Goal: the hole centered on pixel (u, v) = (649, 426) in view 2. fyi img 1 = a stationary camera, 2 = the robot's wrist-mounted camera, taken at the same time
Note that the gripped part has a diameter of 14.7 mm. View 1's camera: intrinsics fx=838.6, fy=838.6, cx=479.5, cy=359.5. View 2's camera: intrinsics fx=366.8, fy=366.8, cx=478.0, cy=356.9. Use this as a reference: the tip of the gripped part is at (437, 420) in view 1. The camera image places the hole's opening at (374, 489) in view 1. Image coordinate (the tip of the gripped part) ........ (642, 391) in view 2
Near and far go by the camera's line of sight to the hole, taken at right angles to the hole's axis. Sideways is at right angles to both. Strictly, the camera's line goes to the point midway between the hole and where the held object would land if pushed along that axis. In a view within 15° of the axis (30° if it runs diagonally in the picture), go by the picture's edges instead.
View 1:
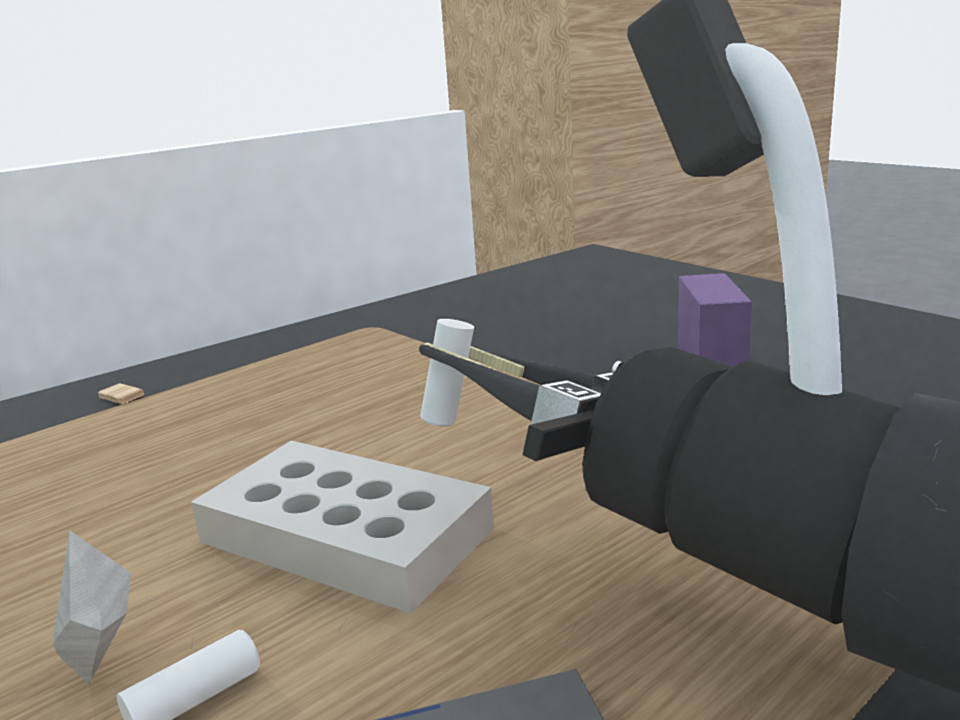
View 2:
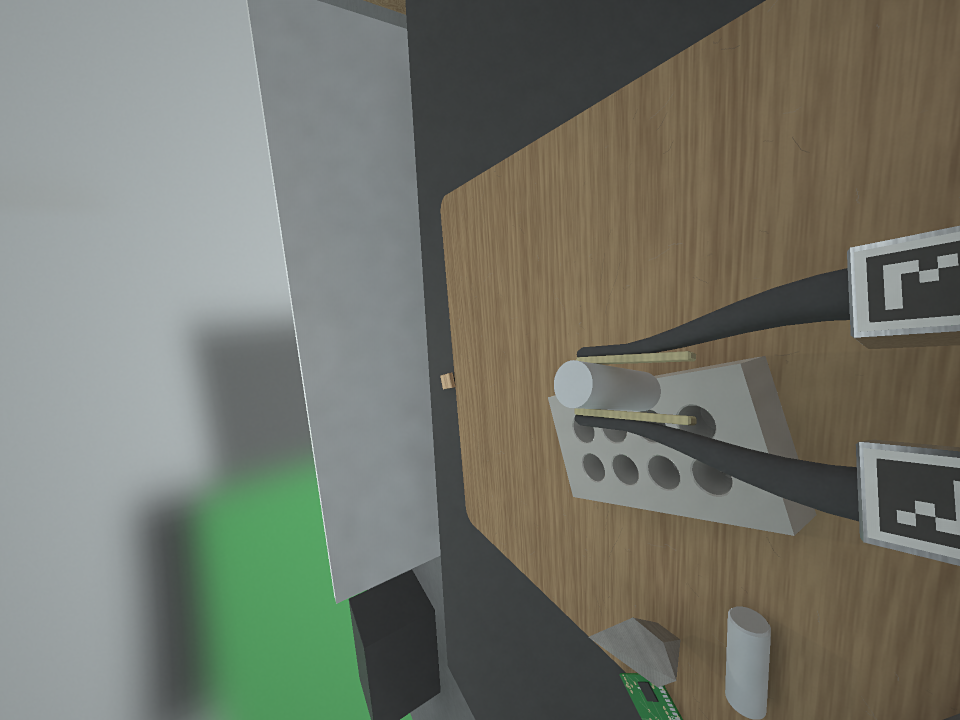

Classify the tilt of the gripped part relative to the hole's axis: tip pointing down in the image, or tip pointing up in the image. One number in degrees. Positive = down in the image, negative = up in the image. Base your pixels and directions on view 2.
+11
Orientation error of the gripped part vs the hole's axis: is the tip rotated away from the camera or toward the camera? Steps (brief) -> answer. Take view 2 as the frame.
Tip at (642, 391)
30 mm back along its center line: (594, 386)
If it were straight, that would be at (586, 408)
The difference has a component of 13.6 px toward the camera
At about 2.23 px/mm, that's 13.6 / 2.23 = 6.1 mm
Its tail end leans asin(6.1 / 30) = 12° that way, so its tip points away from the camera
So: Away
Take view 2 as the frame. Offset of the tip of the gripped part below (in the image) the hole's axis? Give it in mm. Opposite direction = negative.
-13.9
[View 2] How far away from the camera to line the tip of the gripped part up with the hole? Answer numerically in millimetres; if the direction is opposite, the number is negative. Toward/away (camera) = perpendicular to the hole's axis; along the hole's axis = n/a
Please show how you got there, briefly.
View 2: tip at (642, 391), hole at (649, 426)
View 1: tip at (437, 420), hole at (374, 489)
Let g be the gap along the axis, d the offset away from view 2's camera, and s the offset downward in view 2
s ≈ -13.9 mm
In view 2 it looks -3.6 mm out along the axis: 0.63 g + 0.78 d + 0.05 s = -3.6
In view 1 it looks 29.1 mm across the axis (right is positive): -0.88 d - 0.48 s = 29.1
Solving: g = 26.9 mm, d = -25.5 mm
So: +25.5
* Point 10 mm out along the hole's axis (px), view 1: (371, 467)
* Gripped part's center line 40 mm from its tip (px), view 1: (455, 326)
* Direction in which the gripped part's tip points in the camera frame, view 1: [-0.19, 0.95, 0.24]
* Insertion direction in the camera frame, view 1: [0.07, 0.93, 0.36]
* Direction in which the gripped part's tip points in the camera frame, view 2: [0.79, 0.11, 0.60]
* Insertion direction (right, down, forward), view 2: [0.85, -0.15, 0.50]
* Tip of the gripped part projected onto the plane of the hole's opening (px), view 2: (683, 378)
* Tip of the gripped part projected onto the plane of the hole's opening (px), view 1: (443, 478)
